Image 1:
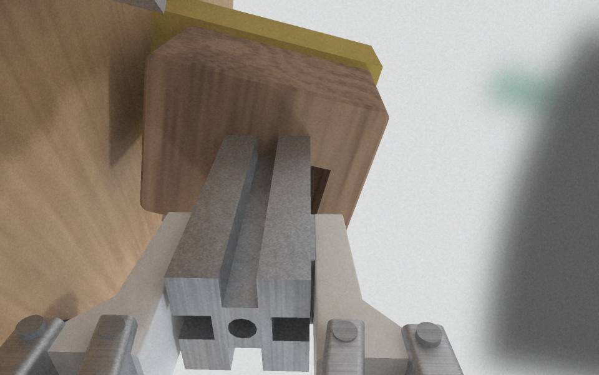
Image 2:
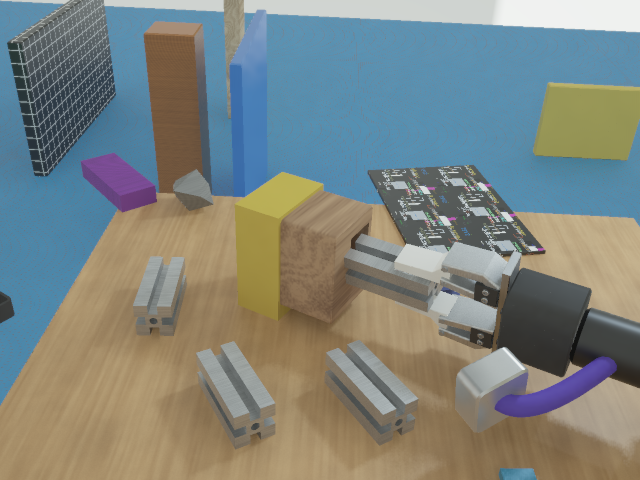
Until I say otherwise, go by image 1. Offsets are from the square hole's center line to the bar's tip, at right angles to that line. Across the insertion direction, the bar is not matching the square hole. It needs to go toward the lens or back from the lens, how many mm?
Back from the lens, 10 mm.
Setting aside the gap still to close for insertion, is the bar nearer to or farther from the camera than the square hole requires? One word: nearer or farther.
nearer
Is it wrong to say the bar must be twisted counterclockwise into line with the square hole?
Yes
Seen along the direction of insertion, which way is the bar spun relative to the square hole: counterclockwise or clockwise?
It's spun counterclockwise.
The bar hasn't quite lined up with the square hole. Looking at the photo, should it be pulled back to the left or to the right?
It should be pulled back to the right.
